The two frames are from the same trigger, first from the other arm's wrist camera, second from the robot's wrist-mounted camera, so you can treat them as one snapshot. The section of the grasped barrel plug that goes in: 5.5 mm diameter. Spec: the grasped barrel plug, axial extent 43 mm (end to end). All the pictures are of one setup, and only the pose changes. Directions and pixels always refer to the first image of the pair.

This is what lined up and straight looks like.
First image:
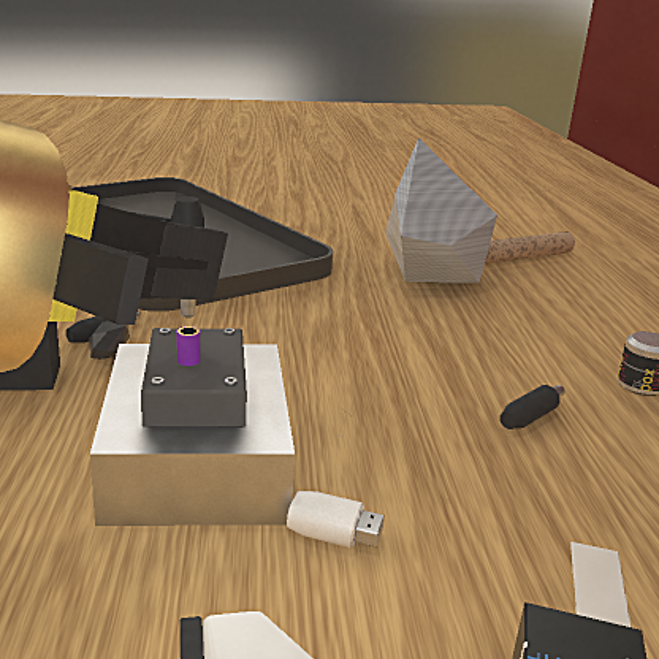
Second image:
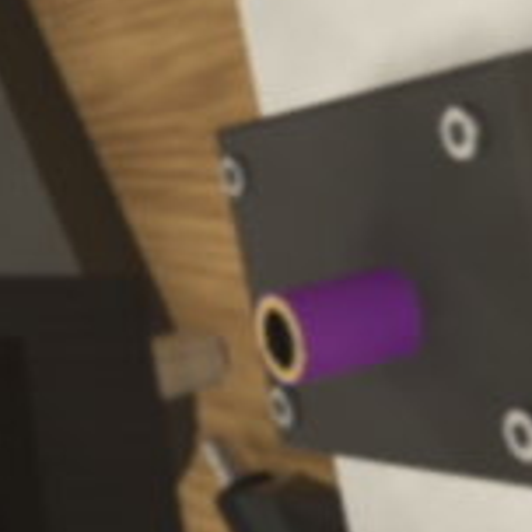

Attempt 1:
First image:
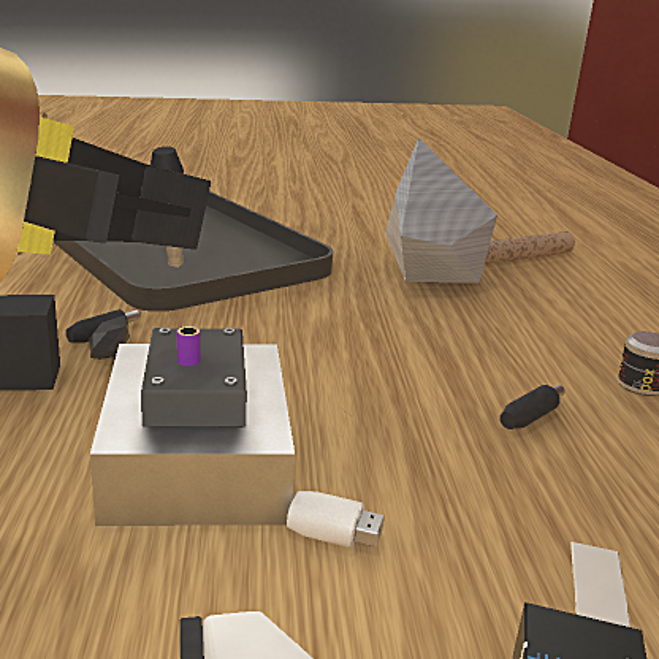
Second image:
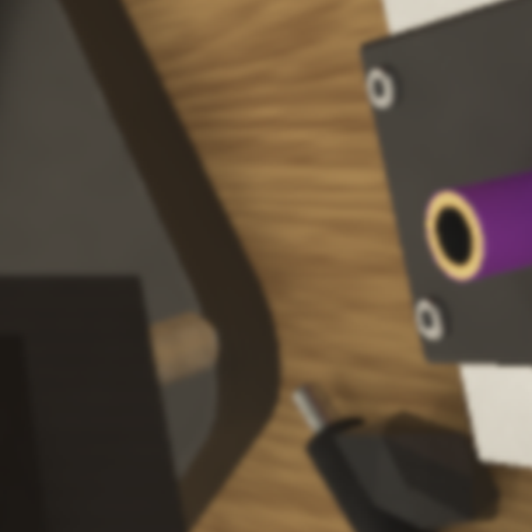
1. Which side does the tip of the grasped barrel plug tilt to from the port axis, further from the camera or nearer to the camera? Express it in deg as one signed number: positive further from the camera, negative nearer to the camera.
8
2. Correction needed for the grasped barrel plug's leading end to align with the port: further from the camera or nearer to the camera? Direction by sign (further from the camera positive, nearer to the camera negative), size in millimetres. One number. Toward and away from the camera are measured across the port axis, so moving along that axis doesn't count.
-7.8
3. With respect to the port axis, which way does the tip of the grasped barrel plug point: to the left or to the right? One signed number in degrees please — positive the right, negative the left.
4
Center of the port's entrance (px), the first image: (188, 331)
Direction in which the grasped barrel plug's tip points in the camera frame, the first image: [0.05, 0.84, 0.53]

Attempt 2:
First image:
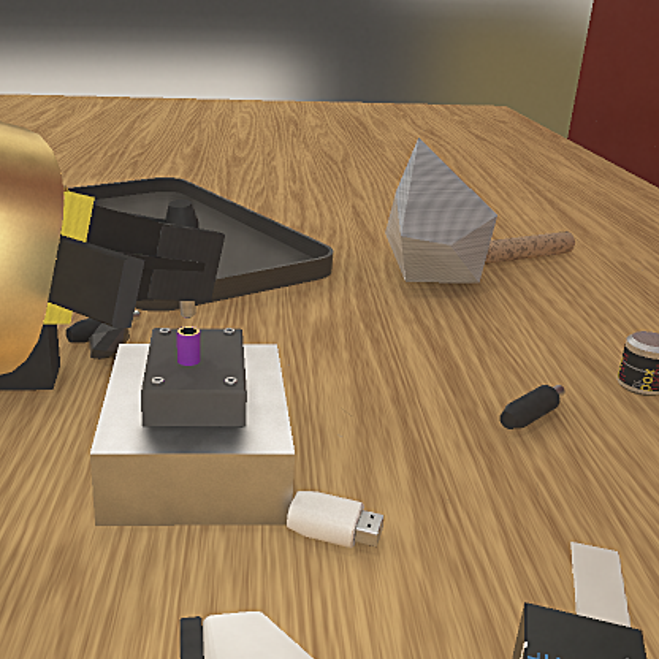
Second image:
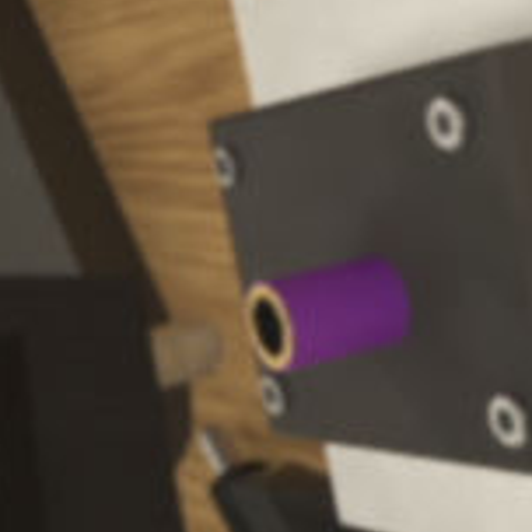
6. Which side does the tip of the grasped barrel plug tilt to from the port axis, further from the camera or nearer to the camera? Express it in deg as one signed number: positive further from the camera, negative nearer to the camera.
6
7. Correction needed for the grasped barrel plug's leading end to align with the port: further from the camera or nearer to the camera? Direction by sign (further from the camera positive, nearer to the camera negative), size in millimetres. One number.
0.1
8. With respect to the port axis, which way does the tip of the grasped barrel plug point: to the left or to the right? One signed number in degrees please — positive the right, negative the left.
3
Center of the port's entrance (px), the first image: (188, 331)
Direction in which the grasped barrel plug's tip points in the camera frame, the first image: [0.03, 0.87, 0.50]

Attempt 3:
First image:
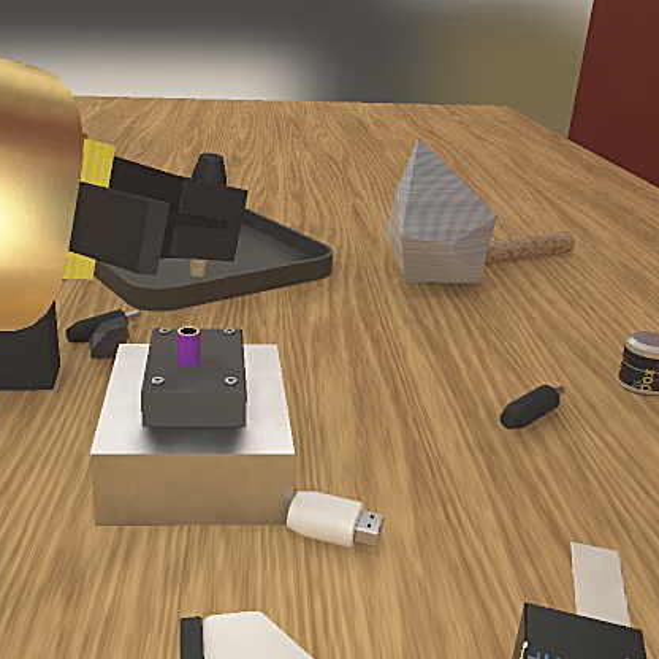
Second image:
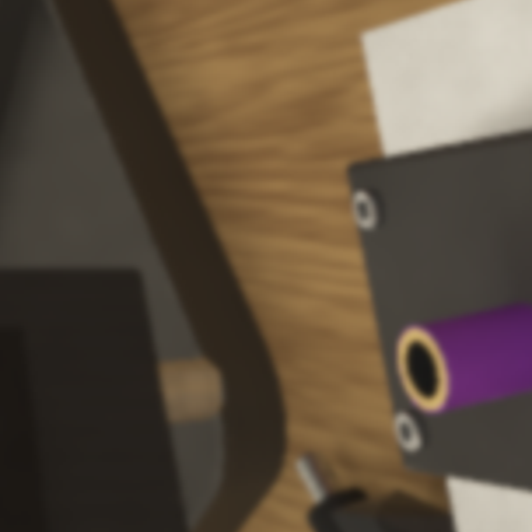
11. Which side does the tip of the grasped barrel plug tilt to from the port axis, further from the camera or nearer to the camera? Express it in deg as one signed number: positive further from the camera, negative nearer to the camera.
6
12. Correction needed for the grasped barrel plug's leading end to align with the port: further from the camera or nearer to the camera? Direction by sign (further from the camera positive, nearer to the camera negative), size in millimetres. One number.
2.6
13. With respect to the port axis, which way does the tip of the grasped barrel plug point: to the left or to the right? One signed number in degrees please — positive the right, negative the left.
-7
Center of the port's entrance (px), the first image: (188, 331)
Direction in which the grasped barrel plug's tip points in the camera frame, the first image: [-0.14, 0.86, 0.49]

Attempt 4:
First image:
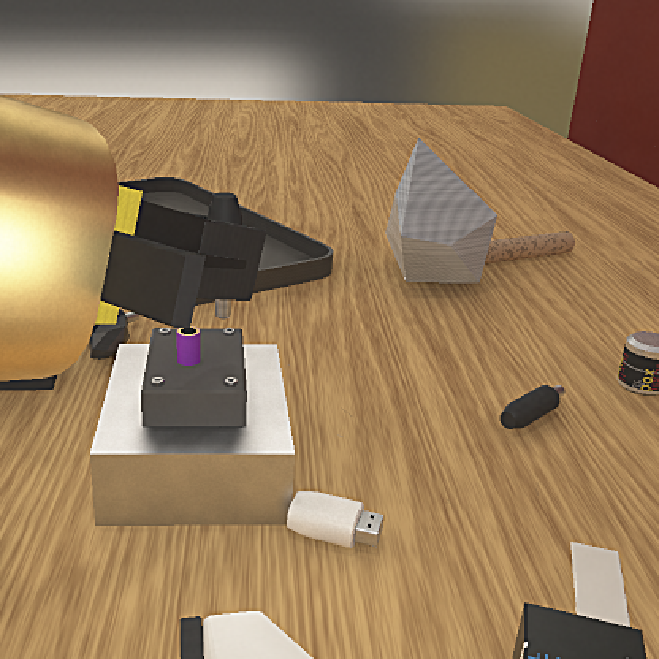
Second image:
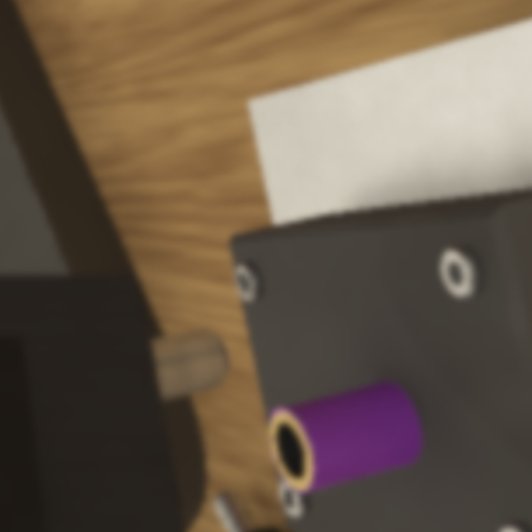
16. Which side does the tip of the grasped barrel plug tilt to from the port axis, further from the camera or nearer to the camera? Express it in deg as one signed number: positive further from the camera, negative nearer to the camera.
0
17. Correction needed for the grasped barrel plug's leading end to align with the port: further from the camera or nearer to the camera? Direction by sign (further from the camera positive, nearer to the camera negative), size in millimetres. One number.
11.2
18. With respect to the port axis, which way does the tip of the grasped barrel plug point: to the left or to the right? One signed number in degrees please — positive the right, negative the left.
0
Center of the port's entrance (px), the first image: (188, 331)
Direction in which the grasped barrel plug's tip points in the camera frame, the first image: [-0.02, 0.91, 0.41]

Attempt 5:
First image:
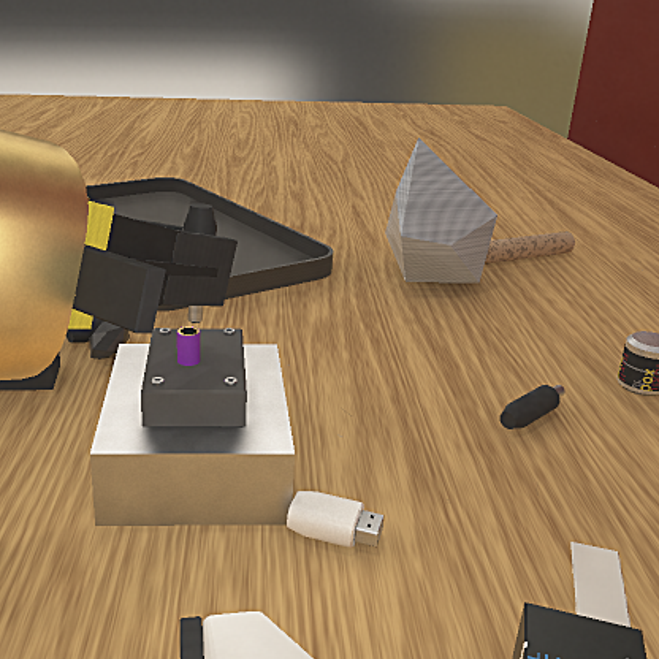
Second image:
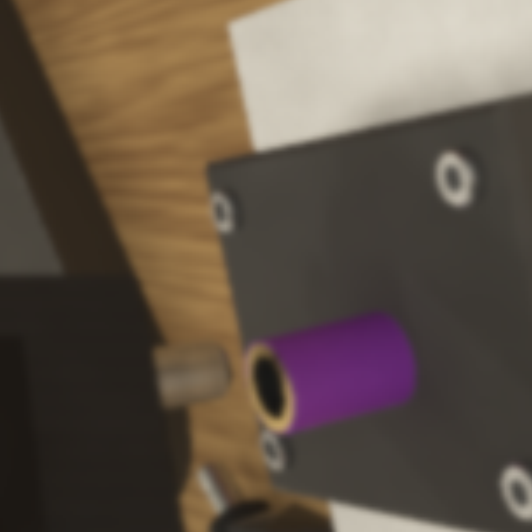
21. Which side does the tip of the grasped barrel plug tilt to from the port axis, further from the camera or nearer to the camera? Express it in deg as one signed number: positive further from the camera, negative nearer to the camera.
-3
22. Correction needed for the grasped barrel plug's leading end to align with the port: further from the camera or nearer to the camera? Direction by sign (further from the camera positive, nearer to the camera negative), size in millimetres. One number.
-2.8
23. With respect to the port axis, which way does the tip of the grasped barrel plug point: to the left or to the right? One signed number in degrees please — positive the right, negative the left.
-3
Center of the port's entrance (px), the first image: (188, 331)
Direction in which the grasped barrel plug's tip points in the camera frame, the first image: [-0.07, 0.94, 0.35]
